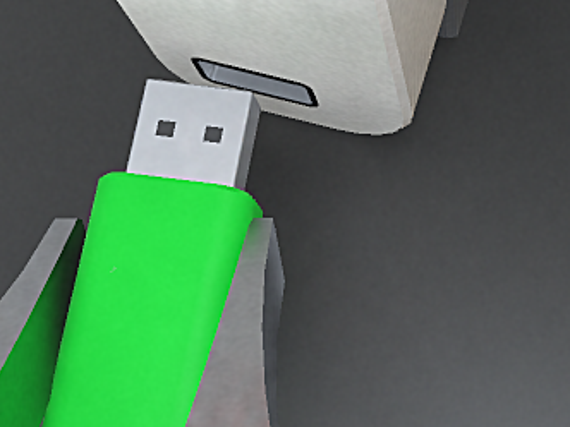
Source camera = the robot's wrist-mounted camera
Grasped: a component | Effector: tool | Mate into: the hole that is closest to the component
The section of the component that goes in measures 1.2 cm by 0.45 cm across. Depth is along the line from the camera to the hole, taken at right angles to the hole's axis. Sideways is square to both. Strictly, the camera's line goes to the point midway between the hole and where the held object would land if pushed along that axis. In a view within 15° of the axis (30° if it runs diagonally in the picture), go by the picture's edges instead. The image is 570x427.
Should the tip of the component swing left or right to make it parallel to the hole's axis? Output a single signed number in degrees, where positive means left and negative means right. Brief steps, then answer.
Tip at [205, 92]
30 mm back along its center line: [149, 351]
If it were straight, that would be at [114, 344]
The difference has a component of 35.4 px right
At about 9.85 px/mm, that's 35.4 / 9.85 = 3.6 mm
Its back end leans asin(3.6 / 30) = 7° that way, so its tip points left
Final answer: -7
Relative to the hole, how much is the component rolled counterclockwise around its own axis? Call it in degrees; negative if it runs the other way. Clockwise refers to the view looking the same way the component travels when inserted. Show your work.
Across its tip, its midline runs from [152, 85] to [257, 98]
Matched to the hole, that would run from [152, 85] to [257, 98]
So it's rolled about 0°
Final answer: 0
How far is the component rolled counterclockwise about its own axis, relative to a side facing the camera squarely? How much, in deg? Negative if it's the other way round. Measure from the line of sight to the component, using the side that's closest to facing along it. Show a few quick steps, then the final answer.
Across its tip, its midline runs from [152, 85] to [257, 98]
Square to the camera, that would run from [150, 78] to [258, 105]
So it's rolled about 19° counterclockwise
Final answer: +19
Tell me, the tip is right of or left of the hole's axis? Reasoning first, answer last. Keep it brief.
Tip at [205, 92], hole at [255, 82]
Gap along the axis ≈ 3.3 mm
Pushed straight in, it lands at [214, 66]
Its miss has a component of 44.8 px left
Scale that way ≈ 9.15 px/mm
Offset = 44.8 / 9.15 = 4.9 mm
Final answer: left
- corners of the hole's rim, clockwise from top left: [196, 59], [305, 86], [313, 104], [208, 79]
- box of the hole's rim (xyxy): [196, 59, 313, 104]
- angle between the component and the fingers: 36°
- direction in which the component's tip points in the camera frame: [0.12, -0.96, 0.25]
